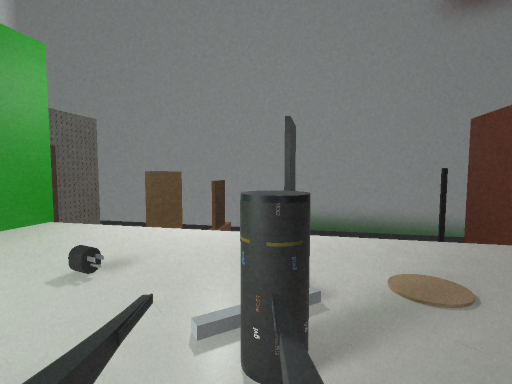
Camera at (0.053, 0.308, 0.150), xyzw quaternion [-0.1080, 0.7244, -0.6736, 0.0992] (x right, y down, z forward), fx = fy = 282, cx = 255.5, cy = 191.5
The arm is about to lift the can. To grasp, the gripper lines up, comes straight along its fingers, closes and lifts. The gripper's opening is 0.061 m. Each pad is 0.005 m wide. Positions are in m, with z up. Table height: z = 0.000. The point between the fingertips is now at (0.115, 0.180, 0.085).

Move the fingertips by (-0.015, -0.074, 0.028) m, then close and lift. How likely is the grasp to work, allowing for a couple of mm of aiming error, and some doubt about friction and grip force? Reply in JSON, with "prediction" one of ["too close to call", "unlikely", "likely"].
{"prediction": "likely"}

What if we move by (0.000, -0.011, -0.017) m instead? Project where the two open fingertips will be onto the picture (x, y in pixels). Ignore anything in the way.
(166, 320) and (276, 320)

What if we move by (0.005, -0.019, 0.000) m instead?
(166, 283) and (270, 283)
